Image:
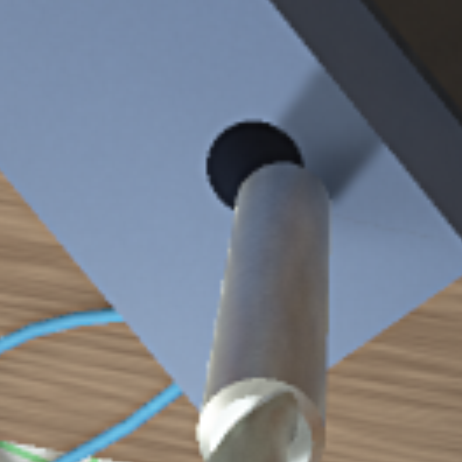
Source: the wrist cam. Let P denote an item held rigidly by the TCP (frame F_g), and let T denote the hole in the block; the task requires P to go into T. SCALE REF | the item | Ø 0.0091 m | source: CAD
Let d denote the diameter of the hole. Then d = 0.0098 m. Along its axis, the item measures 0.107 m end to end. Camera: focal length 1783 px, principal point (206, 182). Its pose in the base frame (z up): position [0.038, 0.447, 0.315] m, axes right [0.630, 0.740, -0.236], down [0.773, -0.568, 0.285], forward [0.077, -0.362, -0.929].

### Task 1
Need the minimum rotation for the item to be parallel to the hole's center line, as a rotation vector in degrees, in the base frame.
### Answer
[6, -8, 0]
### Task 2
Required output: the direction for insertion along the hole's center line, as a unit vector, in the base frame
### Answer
[0.00, 0.00, -1.00]
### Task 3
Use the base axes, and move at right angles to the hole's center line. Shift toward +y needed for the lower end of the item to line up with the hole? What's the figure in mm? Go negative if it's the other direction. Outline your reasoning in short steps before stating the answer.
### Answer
Move to the right ≈ -3.5 mm, along [0.65, 0.76, 0.00]
Move toward the bottom of the picture ≈ -2.3 mm, along [0.76, -0.65, 0.00]
y: -3.5 × 0.76 + -2.3 × -0.65 = -1.2 mm
Answer: -1.2
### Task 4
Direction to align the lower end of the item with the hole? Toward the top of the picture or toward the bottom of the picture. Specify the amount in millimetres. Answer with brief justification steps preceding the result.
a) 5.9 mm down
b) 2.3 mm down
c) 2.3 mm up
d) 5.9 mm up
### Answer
Leading end at (283, 204), hole at (255, 169)
Gap along the axis ≈ 3.5 mm
Pushed straight in, it lands at (290, 194)
Its miss has a component of 22.4 px toward the bottom of the picture
Scale that way ≈ 9.8 px/mm
Offset = 22.4 / 9.8 = 2.3 mm
Answer: c
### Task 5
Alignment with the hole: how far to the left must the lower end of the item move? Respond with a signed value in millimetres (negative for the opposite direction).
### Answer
3.5
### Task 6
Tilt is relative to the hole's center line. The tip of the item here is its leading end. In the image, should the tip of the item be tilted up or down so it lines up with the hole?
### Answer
down
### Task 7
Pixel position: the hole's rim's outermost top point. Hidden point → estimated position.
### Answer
(255, 120)
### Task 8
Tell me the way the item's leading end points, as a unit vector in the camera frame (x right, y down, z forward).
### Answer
[0.07, -0.33, 0.94]
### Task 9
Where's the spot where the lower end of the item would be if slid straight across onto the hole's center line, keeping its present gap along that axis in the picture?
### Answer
(247, 179)
